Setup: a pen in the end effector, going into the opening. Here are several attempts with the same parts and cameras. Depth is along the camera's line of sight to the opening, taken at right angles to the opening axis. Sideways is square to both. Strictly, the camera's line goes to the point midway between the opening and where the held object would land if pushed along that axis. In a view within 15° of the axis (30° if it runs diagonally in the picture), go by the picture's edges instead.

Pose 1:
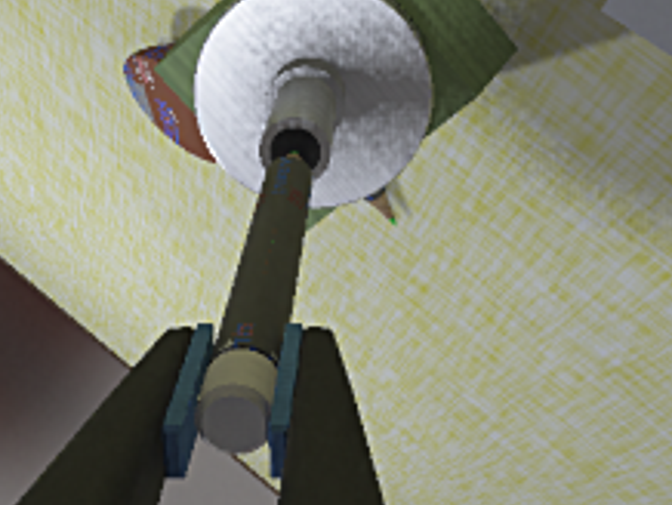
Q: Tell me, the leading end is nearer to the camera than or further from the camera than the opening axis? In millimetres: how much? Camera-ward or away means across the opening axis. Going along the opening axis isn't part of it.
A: 0 mm

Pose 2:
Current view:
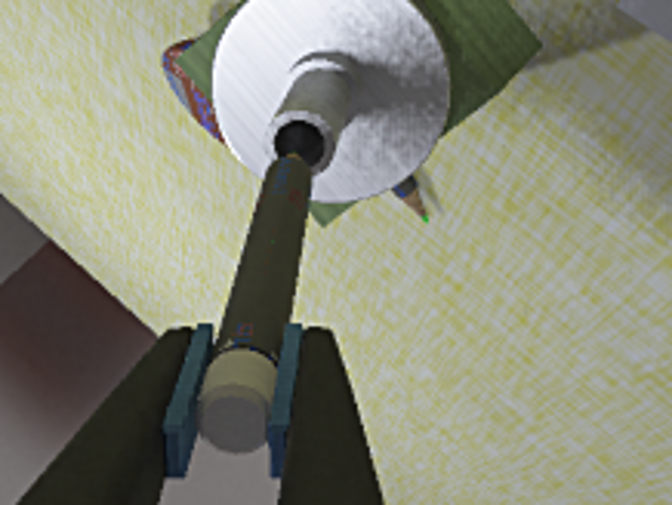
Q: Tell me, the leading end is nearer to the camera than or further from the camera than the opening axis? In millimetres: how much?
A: 2 mm further

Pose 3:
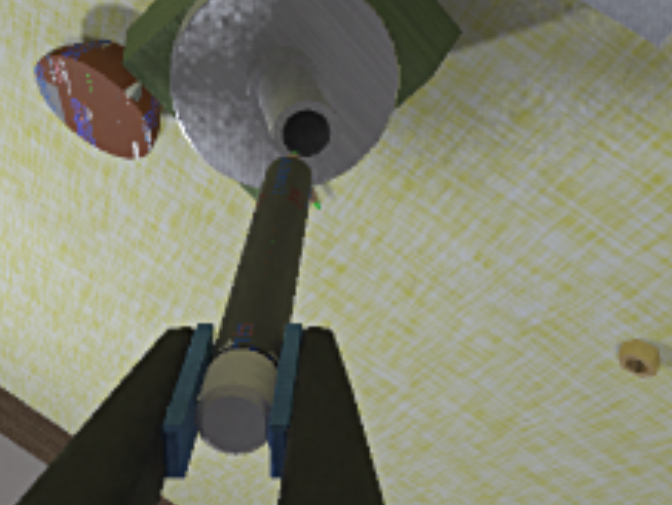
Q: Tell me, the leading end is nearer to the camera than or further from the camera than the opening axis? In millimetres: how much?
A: 2 mm nearer

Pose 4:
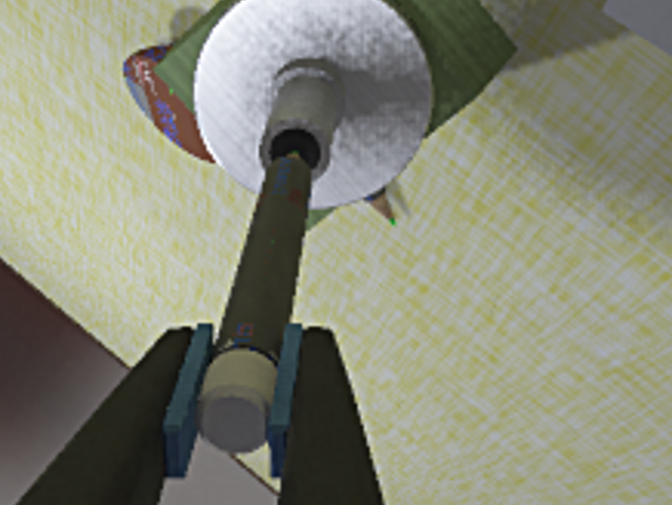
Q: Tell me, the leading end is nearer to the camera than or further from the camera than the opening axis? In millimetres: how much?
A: 0 mm

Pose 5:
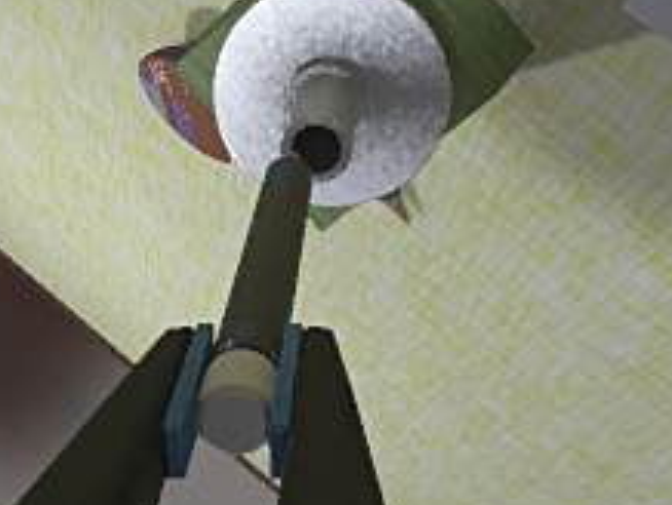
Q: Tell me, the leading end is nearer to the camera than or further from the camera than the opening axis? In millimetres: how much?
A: 1 mm further
